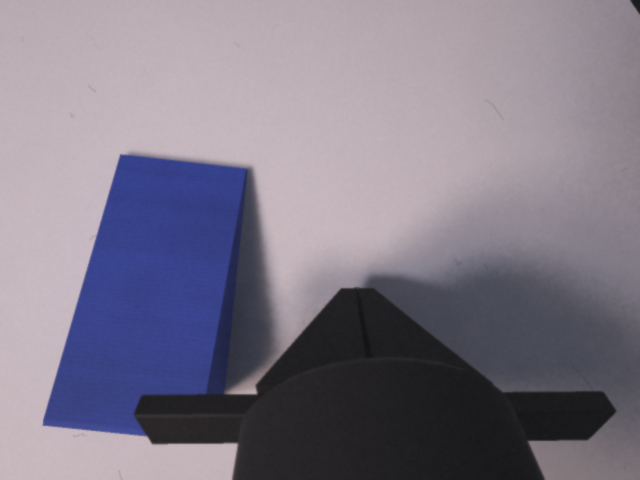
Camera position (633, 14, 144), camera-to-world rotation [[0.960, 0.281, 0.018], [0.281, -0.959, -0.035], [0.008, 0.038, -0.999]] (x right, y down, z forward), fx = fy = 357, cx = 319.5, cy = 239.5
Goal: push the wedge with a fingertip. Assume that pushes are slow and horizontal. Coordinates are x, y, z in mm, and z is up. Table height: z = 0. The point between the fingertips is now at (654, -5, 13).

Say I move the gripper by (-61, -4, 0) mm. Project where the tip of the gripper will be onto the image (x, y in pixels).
(194, 258)

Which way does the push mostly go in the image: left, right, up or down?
left

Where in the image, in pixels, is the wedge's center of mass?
(159, 314)

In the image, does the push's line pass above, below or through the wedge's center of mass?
Above it

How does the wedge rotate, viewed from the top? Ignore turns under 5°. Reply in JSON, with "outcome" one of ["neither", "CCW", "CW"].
{"outcome": "CCW"}

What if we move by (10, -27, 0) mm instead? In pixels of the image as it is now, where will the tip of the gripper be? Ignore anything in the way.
(361, 370)
